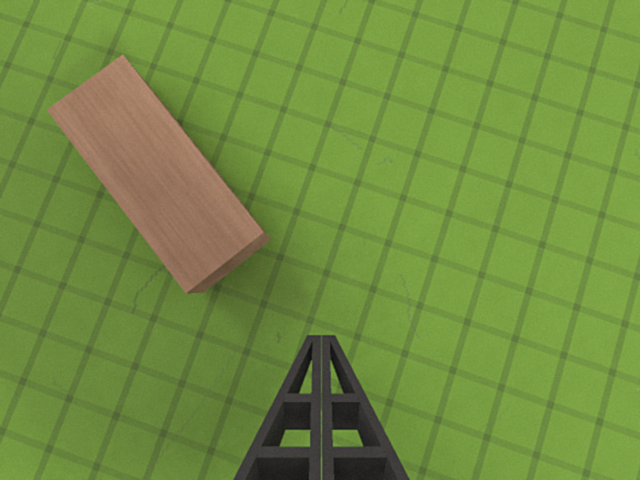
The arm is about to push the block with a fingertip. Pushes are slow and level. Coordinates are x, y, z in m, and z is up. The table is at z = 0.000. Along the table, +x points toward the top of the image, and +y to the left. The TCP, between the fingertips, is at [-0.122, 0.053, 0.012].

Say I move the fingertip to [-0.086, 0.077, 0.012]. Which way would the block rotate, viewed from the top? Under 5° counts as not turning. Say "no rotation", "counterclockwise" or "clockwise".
counterclockwise

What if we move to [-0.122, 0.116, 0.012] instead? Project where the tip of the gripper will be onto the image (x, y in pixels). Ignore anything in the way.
[87, 342]
